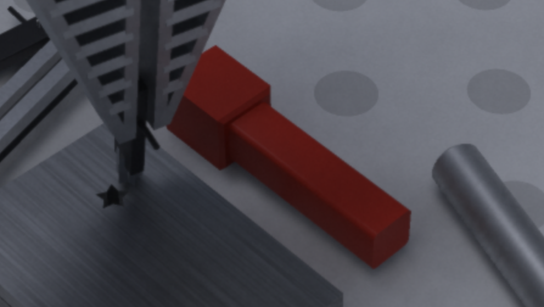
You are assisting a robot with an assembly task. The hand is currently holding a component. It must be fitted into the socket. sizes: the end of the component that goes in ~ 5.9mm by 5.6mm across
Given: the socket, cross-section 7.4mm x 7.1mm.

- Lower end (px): (128, 176)
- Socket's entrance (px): (112, 196)
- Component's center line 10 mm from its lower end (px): (129, 147)

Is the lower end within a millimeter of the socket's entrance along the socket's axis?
Yes
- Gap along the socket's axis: 1 mm
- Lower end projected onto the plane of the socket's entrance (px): (128, 178)
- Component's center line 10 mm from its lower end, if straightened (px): (125, 145)

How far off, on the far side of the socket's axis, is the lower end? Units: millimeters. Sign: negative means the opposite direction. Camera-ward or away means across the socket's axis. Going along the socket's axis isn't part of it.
+5

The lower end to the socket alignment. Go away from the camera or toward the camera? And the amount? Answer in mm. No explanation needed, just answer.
Toward, 5 mm

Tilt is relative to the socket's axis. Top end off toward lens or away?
toward

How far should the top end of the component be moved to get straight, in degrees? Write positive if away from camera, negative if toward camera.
+4°

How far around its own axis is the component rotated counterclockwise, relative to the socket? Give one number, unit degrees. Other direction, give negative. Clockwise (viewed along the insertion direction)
-13

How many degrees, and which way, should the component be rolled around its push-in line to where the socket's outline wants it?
13° counterclockwise.

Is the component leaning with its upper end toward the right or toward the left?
Its upper end is leaning toward the right.

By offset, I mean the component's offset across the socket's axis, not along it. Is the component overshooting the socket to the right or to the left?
right

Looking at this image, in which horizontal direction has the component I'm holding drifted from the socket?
To the right.
